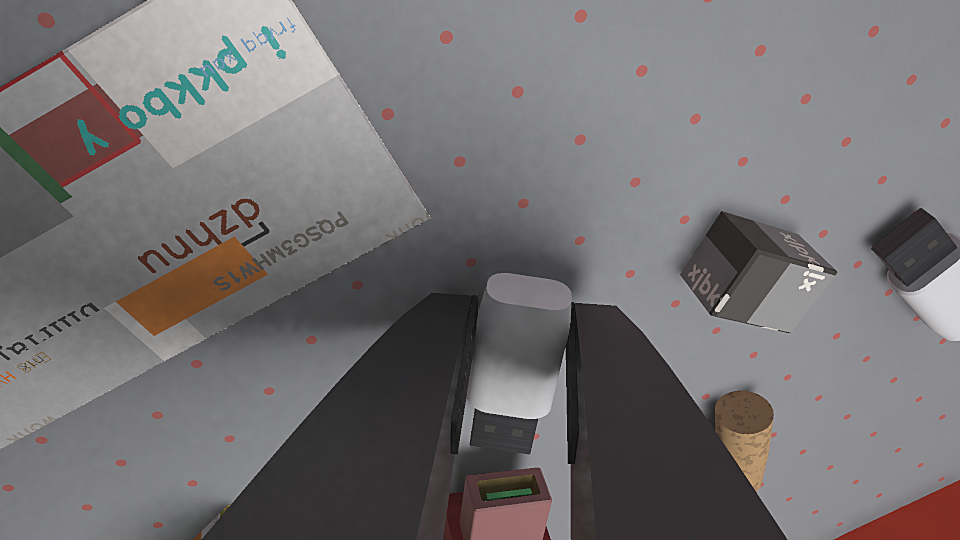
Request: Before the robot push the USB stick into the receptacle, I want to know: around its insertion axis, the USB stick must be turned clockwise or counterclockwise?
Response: Counterclockwise
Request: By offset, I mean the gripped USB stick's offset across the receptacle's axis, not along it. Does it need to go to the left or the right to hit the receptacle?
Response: right
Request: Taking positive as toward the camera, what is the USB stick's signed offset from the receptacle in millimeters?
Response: +1.1 mm
